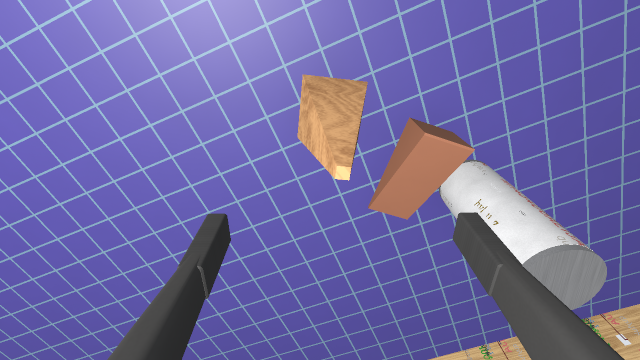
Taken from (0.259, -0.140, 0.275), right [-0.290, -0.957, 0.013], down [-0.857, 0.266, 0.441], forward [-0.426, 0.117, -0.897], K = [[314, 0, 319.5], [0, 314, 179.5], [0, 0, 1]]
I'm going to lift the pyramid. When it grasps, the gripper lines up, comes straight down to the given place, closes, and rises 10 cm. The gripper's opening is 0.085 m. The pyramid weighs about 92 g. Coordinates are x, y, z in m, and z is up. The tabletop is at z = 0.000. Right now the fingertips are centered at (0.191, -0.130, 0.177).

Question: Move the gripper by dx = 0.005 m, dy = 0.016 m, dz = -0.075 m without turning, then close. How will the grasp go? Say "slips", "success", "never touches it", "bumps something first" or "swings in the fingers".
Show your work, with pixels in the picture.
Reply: Open fingertips: (232, 153) and (376, 153)
Their height above the table: 0.102 m
Way in: clear.
The fingers overlap it by 0.029 m from their tips.
Width at the pads: 0.020 m
Once gripped, the pads press on it about 10° from head-on.
Weight: about 92 g
Center of mass: (333, 122), 0.001 m horizontally from the middle of where it's gripped
The pads can hold that.
Answer: success

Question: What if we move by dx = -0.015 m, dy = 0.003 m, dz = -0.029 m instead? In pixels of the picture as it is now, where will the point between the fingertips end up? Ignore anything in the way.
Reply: (340, 219)

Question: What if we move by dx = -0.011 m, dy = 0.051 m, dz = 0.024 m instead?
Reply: (212, 330)

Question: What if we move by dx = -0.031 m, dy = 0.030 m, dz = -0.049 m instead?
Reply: (298, 234)

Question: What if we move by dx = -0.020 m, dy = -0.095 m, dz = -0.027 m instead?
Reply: (554, 175)

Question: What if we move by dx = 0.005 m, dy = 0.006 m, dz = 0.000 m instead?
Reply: (323, 220)

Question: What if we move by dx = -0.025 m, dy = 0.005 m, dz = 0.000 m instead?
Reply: (347, 277)

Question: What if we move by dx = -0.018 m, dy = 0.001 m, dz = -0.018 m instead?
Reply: (346, 236)
